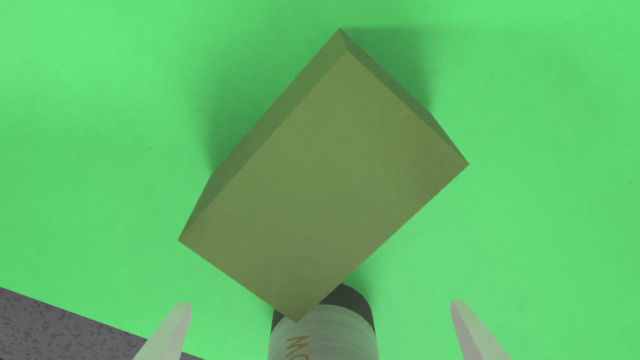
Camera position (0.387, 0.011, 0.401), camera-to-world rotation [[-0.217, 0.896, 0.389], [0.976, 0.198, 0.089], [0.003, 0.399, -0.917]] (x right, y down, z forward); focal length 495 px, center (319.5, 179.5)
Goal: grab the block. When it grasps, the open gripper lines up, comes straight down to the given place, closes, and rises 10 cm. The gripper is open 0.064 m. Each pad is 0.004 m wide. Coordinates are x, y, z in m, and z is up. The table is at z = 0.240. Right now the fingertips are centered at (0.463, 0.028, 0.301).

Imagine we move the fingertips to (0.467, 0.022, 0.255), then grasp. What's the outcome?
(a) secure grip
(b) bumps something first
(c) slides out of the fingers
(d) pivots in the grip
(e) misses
c
